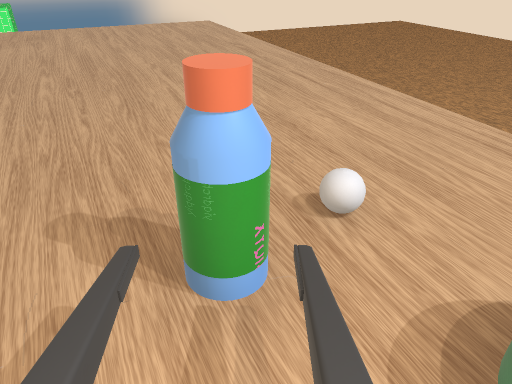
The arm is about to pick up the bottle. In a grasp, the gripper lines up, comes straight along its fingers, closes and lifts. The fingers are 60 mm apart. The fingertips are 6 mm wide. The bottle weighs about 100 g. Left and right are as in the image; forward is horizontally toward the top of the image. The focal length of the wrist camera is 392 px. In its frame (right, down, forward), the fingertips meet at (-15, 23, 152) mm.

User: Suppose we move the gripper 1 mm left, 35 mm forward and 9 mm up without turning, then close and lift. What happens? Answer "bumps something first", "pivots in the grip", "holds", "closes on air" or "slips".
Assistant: holds

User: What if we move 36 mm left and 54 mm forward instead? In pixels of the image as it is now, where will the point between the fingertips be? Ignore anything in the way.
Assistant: (154, 180)

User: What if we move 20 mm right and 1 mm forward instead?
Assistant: (269, 247)

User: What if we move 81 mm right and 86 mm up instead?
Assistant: (494, 9)

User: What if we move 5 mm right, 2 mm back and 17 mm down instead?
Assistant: (229, 286)

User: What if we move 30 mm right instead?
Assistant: (293, 250)

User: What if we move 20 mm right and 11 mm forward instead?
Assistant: (267, 232)

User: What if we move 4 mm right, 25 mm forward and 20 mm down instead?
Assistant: (232, 248)
